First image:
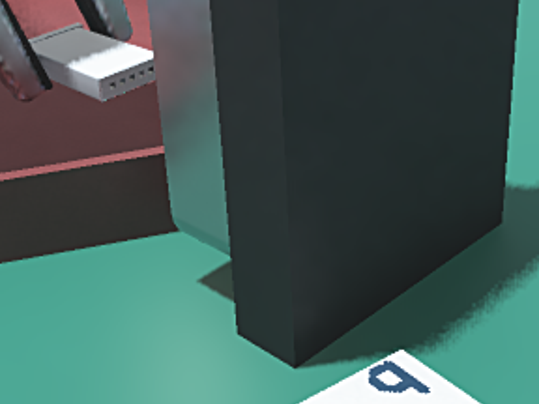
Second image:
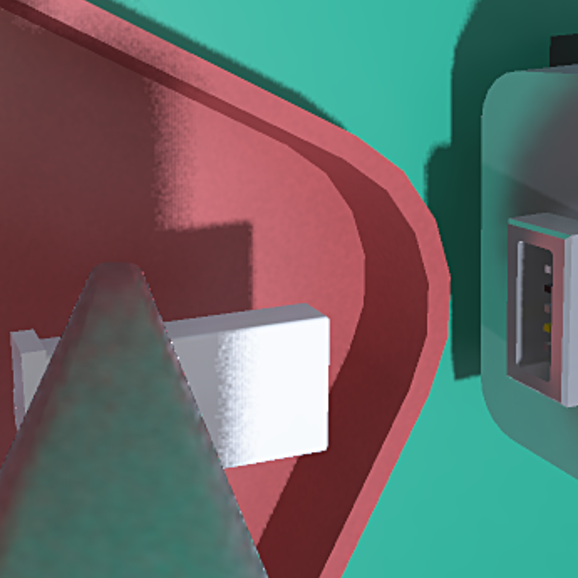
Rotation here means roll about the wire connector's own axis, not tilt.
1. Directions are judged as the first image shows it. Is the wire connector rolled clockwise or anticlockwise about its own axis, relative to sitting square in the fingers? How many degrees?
11.1 degrees clockwise
